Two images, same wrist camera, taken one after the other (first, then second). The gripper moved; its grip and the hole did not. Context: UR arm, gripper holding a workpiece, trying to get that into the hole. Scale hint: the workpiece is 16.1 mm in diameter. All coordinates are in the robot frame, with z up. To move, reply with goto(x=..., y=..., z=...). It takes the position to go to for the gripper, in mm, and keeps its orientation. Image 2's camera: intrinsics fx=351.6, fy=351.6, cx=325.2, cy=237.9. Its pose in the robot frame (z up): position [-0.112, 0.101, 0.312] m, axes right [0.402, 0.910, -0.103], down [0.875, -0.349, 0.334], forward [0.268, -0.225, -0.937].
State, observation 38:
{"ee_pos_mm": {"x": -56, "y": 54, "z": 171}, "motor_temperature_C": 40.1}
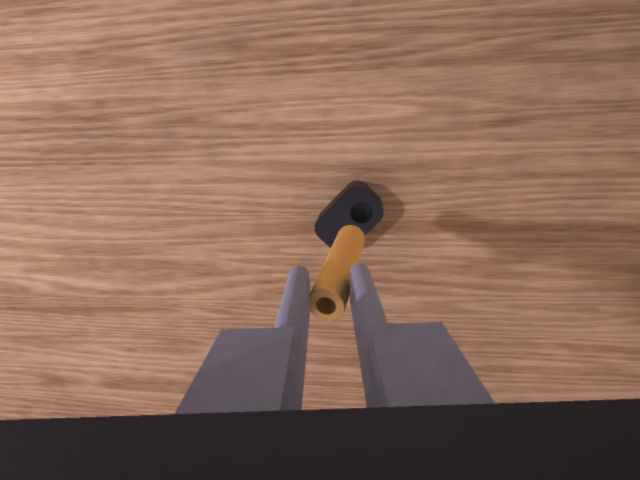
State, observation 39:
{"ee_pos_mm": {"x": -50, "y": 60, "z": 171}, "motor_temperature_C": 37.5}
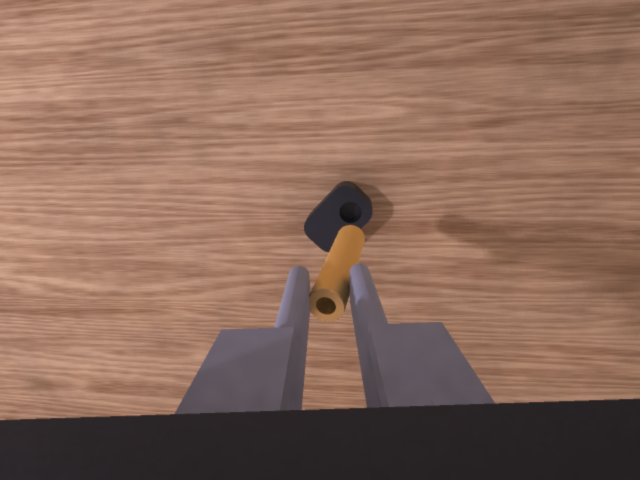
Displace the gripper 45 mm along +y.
goto(x=-50, y=105, z=171)
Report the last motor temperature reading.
37.5 C
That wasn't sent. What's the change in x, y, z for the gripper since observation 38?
{"x": 6, "y": 6, "z": 0}
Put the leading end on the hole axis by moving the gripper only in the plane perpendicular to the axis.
goto(x=-49, y=57, z=171)
